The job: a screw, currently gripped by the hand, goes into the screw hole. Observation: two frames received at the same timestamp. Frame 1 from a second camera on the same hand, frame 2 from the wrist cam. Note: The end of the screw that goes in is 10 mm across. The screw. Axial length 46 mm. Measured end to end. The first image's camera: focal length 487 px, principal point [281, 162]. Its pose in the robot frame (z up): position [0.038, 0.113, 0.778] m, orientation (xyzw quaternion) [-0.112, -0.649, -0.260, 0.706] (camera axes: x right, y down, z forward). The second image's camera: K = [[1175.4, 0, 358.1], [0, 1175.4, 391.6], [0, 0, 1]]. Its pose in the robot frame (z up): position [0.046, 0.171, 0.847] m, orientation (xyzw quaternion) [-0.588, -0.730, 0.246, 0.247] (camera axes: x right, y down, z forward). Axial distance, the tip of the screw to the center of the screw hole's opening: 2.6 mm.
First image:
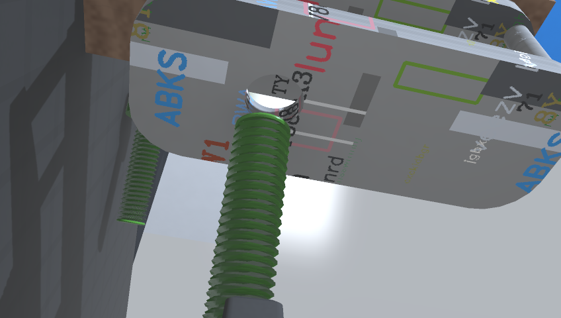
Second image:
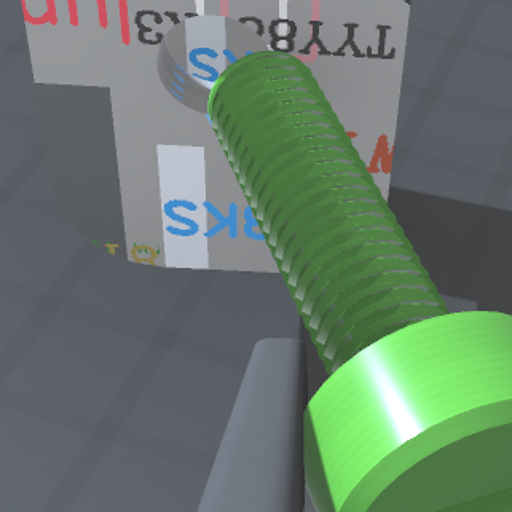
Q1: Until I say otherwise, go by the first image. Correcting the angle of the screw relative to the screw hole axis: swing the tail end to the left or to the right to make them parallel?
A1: Right
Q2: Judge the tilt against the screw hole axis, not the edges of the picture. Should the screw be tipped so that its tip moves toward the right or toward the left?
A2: Its tip should move toward the left.
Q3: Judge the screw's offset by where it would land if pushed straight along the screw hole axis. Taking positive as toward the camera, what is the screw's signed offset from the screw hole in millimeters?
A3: -4 mm
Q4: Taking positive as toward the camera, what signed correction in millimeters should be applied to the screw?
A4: +4 mm
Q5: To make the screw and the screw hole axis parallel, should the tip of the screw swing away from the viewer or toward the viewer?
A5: Away
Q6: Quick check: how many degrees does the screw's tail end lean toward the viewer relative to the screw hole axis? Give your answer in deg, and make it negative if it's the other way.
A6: -20.4
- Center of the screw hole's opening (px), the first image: [274, 100]
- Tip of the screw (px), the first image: [263, 127]
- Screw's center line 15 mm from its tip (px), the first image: [252, 206]
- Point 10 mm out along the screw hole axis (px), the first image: [272, 136]
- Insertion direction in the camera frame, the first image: [0.02, -0.66, 0.75]
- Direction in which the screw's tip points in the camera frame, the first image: [0.10, -0.88, 0.47]
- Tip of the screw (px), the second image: [260, 97]
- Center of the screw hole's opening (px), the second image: [215, 66]
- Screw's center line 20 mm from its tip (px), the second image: [338, 246]
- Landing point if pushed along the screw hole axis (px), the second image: [261, 79]
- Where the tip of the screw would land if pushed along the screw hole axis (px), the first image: [263, 118]
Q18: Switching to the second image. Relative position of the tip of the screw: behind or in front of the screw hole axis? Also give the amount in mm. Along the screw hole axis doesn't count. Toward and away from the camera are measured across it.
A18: Behind, 1 mm
